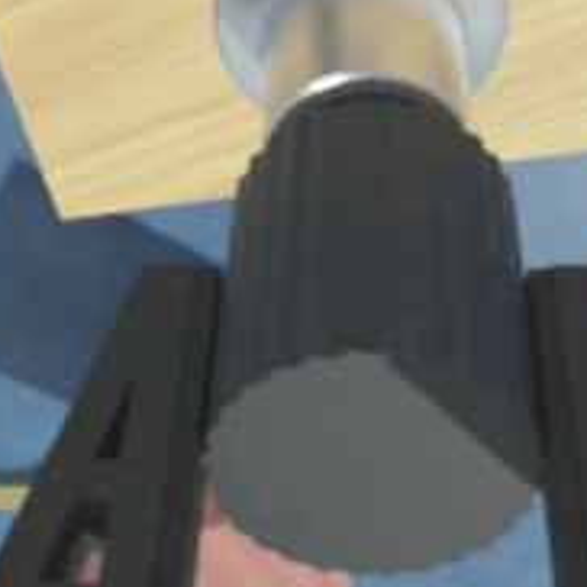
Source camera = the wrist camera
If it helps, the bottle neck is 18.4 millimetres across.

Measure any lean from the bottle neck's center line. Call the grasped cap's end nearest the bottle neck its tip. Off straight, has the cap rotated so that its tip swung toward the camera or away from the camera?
Away from the camera
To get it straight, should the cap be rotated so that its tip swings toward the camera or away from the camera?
Toward the camera
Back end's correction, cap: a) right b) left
a
